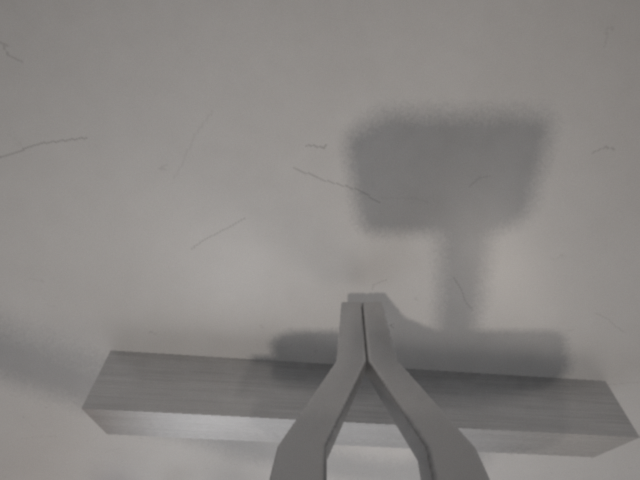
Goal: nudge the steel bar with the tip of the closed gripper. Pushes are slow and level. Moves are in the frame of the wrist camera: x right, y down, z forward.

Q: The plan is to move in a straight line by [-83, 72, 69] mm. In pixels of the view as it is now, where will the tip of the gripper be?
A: [191, 417]

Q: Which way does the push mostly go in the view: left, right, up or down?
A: left

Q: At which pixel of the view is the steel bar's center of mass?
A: [364, 406]

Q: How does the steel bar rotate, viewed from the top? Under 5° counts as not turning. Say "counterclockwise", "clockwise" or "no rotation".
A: counterclockwise
